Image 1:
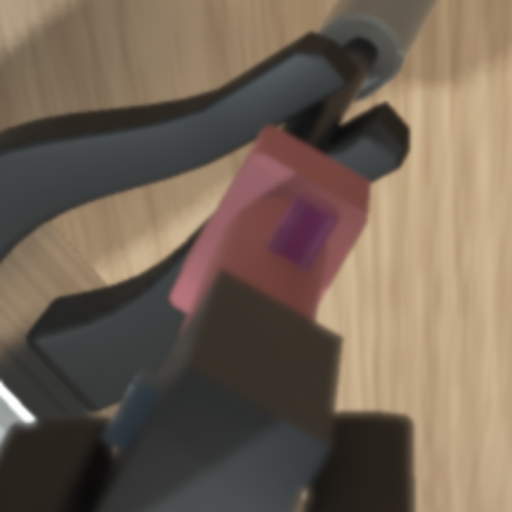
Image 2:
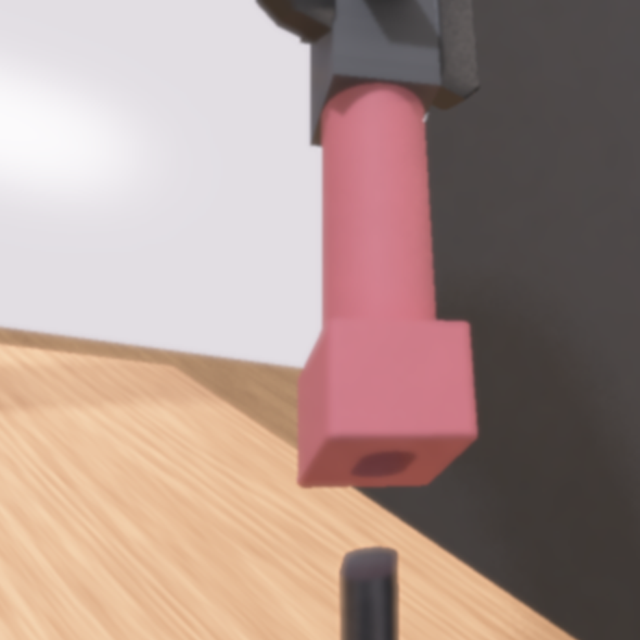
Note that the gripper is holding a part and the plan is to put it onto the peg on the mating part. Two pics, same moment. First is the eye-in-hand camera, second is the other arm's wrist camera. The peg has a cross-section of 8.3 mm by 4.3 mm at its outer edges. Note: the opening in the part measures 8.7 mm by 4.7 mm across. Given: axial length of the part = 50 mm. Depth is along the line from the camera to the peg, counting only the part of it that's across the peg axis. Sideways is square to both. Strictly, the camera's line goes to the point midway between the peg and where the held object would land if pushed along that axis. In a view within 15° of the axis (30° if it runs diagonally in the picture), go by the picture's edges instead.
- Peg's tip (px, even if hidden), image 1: (264, 200)
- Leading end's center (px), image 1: (279, 222)
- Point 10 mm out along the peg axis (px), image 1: (225, 263)
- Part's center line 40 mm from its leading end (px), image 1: (224, 421)
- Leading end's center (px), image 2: (383, 464)
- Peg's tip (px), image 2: (369, 562)
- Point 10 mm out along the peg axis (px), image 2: (367, 432)
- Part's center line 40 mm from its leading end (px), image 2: (371, 67)
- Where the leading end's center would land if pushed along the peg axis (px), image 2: (384, 542)
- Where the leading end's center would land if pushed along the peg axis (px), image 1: (302, 182)
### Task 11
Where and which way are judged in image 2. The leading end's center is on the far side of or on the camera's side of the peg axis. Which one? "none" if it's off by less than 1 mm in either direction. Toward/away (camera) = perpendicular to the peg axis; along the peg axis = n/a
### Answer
Far side
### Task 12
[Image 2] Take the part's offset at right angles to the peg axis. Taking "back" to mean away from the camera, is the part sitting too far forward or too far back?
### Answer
too far back
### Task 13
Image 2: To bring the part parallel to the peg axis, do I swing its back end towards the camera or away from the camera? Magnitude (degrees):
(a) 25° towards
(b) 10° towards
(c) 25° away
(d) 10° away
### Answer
a
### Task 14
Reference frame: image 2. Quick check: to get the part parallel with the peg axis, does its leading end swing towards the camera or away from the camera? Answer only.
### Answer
Away
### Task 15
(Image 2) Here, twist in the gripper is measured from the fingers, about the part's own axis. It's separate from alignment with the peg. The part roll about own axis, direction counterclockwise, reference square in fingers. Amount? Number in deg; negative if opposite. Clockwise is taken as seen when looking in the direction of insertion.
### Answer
-31
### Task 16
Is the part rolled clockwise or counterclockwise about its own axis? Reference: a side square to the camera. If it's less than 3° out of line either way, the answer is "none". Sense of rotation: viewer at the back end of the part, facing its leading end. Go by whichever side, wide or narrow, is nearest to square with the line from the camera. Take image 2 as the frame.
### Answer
Counterclockwise
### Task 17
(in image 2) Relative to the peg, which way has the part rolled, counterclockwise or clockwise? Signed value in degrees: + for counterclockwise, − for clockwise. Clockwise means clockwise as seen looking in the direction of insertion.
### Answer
16
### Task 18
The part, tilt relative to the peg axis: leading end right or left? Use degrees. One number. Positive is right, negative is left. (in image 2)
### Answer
1
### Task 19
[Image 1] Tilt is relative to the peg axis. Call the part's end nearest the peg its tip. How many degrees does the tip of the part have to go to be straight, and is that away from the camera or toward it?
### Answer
25°, toward the camera
